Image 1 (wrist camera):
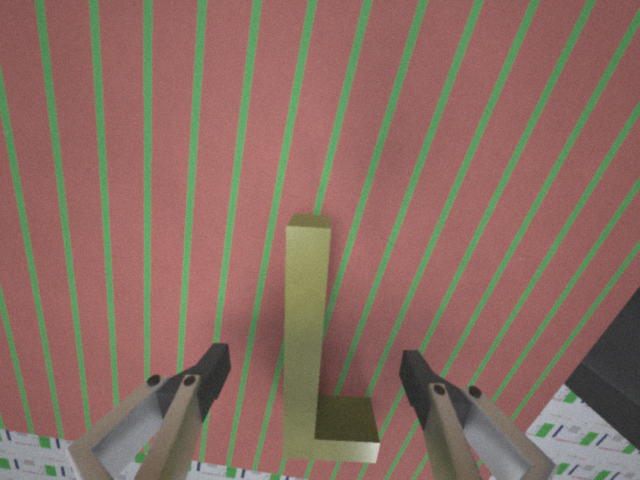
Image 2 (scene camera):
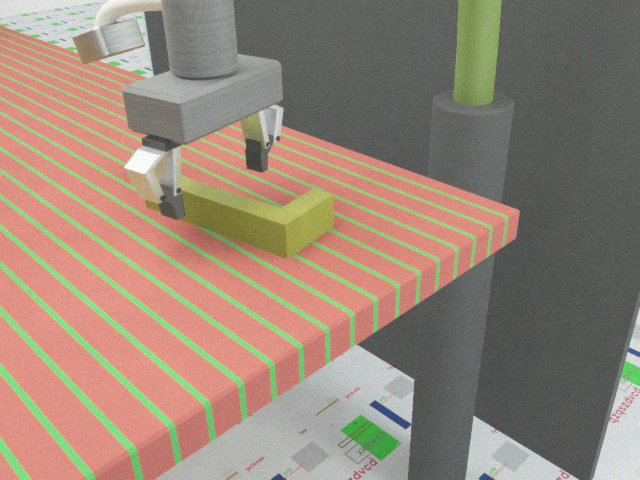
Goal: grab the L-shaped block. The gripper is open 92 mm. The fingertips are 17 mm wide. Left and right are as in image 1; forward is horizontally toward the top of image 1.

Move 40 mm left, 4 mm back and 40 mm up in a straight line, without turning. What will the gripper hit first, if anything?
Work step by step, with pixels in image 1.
Path of the gripper's tip: (315, 359) to (204, 455)
Height above the table: 28 mm to 68 mm
Nothing is in the way.
Answer: Nothing
